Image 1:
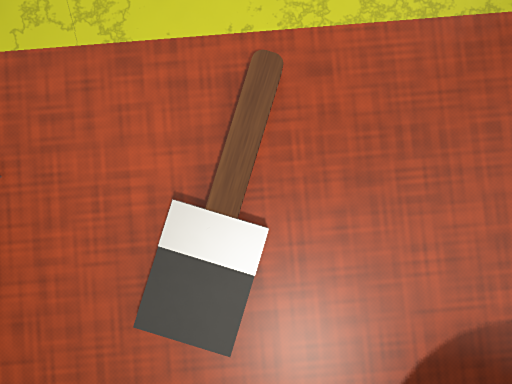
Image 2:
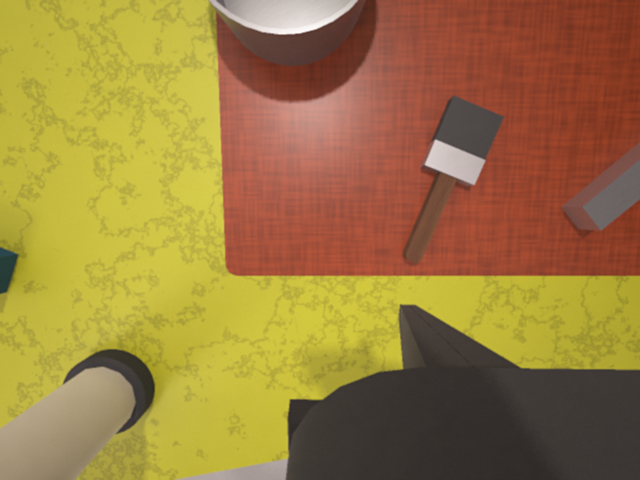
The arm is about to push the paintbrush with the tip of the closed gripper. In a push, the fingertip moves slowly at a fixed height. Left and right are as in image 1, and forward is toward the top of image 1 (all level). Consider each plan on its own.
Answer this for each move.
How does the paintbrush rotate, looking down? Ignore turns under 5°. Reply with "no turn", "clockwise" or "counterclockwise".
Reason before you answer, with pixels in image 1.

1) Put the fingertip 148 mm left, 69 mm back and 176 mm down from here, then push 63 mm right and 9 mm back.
Center of mass: [218, 224]
Path: [112, 188] to [225, 204]
Looking along the push, its line passes 12 mm left of the center of mass.
Pushing on the left turns it clockwise.
Answer: clockwise

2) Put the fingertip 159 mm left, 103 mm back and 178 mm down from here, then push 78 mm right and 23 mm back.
Center of mass: [218, 224]
Path: [94, 249] to [232, 291]
Looking along the push, its line passes 33 mm right of the center of mass.
Pushing on the right turns it counterclockwise.
Answer: counterclockwise

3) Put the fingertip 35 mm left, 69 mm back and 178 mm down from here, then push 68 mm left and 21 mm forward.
Center of mass: [218, 224]
Path: [315, 188] to [194, 152]
Looking along the push, its line passes 35 mm right of the center of mass.
Pushing on the right turns it counterclockwise.
Answer: counterclockwise

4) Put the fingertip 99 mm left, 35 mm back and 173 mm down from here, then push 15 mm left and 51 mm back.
Center of mass: [218, 224]
Path: [201, 127] to [172, 219]
Looking along the push, its line passes 25 mm right of the center of mass.
Pushing on the right turns it counterclockwise.
Answer: counterclockwise

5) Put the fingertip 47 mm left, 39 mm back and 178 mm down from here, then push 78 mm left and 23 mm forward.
Center of mass: [218, 224]
Path: [292, 135] to [156, 95]
Looking along the push, its line passes 60 mm right of the center of mass.
Pushing on the right turns it counterclockwise.
Answer: counterclockwise

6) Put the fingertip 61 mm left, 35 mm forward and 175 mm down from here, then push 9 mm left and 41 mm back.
Center of mass: [218, 224]
Path: [268, 6] to [252, 76]
The line of the push goes through the center of mass.
That leaves almost no lever to turn it.
Answer: no turn

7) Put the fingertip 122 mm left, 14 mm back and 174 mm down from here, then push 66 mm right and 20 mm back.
Center of mass: [218, 224]
Path: [160, 90] to [278, 125]
Looking along the push, its line passes 63 mm left of the center of mass.
Pushing on the left turns it clockwise.
Answer: clockwise

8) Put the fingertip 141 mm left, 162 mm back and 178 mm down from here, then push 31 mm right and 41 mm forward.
Center of mass: [218, 224]
Path: [123, 355] to [181, 280]
Looking along the push, its line passes 2 mm right of the center of mass.
That leaves almost no lever to turn it.
Answer: no turn
